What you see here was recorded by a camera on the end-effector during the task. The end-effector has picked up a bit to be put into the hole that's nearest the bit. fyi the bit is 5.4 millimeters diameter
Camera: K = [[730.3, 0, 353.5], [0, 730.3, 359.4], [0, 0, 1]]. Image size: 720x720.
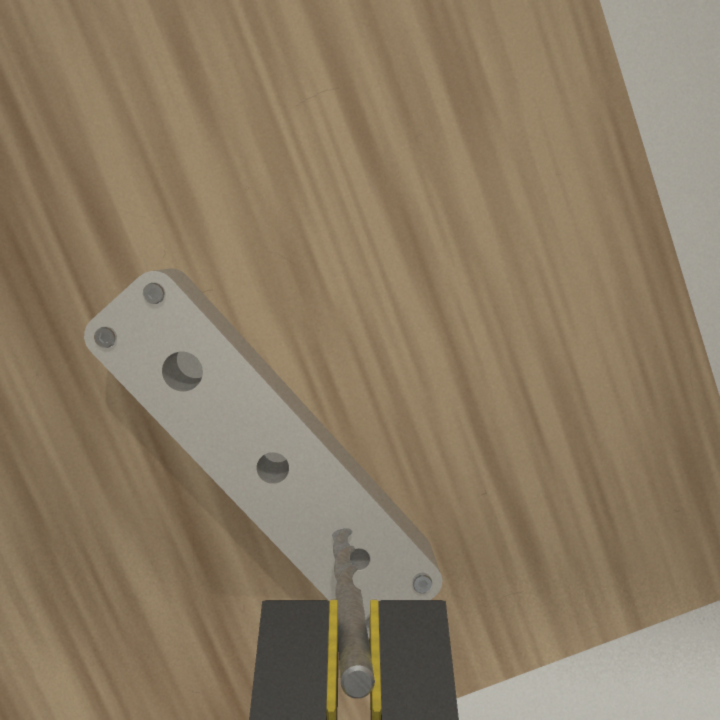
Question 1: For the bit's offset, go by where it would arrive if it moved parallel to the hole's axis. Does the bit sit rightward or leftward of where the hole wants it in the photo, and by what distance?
Leftward, 4 mm

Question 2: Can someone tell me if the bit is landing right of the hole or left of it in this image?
It's landing left of it.

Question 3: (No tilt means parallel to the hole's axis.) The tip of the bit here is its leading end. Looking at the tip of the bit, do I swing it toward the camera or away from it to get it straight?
Toward

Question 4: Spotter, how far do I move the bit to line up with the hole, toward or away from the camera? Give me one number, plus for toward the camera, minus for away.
-9 mm
